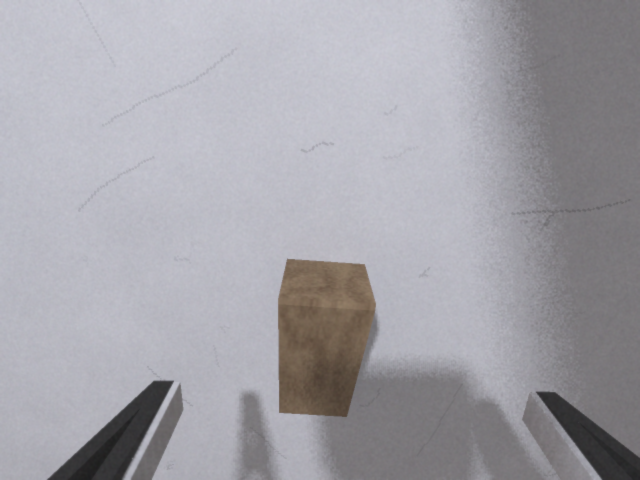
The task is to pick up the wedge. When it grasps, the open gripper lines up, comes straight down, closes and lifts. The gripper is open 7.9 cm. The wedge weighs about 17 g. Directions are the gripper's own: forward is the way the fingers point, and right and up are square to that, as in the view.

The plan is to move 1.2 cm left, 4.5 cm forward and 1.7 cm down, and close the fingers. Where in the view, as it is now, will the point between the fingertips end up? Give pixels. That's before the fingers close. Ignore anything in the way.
(307, 342)

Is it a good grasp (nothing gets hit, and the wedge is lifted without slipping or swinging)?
Yes
